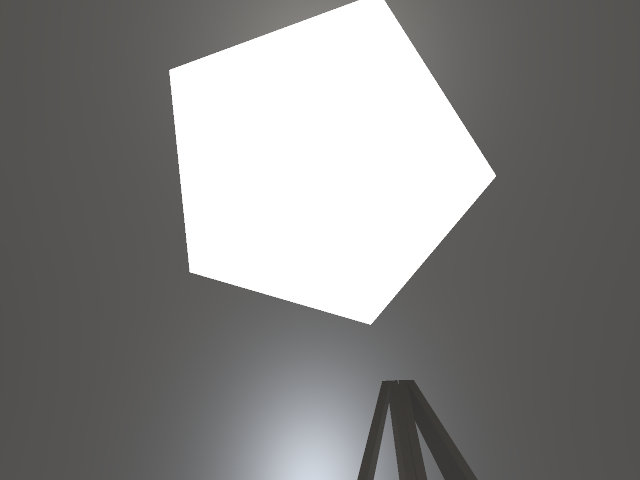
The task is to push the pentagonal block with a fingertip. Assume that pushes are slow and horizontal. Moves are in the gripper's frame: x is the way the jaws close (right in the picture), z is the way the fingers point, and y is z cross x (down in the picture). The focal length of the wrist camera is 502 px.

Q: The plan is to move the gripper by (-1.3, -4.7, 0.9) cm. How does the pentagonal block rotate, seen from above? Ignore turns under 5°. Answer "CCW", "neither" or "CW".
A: neither

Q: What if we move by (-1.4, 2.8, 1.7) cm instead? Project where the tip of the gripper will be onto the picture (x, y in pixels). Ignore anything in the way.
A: (332, 419)

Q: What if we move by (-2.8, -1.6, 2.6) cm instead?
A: (268, 262)
